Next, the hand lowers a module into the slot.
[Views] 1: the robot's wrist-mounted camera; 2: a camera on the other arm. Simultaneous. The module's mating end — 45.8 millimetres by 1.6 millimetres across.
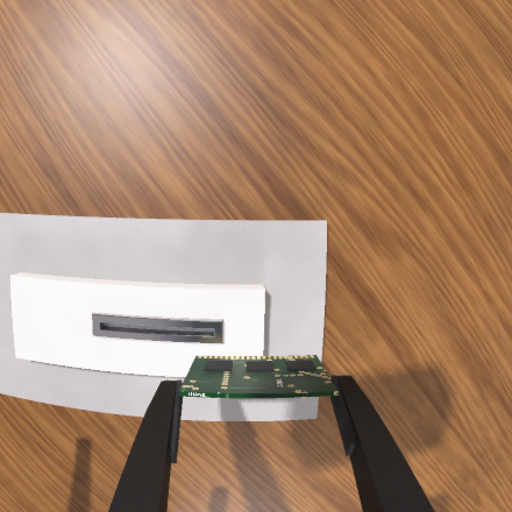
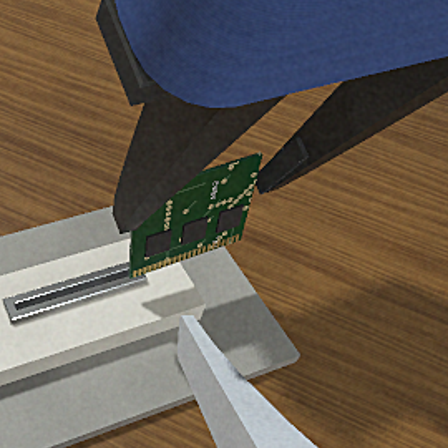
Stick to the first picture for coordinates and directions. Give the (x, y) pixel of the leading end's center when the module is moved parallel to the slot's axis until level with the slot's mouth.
x=254, y=350

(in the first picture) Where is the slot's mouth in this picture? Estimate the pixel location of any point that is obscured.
x=155, y=330

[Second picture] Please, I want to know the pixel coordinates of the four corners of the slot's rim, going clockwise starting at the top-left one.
x=14, y=303, x=131, y=267, x=135, y=273, x=16, y=309

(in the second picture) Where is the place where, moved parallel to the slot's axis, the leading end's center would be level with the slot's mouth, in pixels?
x=181, y=273

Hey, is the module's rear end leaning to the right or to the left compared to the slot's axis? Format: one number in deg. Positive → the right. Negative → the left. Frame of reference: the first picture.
-4

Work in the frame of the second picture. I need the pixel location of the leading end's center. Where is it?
x=185, y=258

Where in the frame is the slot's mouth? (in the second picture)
x=76, y=288

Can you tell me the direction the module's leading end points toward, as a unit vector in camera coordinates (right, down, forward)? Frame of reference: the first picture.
[0.07, 0.17, 0.98]

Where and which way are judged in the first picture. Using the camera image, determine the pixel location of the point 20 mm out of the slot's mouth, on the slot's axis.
x=145, y=346

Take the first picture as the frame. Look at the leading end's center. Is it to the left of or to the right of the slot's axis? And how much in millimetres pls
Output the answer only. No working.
right, 41 mm

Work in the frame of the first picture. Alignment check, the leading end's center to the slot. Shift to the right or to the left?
left

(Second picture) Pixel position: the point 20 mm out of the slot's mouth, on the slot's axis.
x=78, y=253

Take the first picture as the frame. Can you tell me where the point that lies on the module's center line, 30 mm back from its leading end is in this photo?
x=257, y=384

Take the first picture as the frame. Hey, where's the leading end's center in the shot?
x=256, y=358

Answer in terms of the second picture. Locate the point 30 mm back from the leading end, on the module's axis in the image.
x=195, y=196

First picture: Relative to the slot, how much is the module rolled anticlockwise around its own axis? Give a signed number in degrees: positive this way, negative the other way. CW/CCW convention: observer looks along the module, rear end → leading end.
+1

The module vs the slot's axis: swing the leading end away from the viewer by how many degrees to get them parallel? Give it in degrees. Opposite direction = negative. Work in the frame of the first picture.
-4

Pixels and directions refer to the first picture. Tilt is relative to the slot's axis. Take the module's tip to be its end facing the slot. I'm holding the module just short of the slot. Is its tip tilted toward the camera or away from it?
Away from the camera.

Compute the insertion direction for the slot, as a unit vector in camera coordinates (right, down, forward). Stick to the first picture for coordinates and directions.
[0.02, 0.09, 1.00]
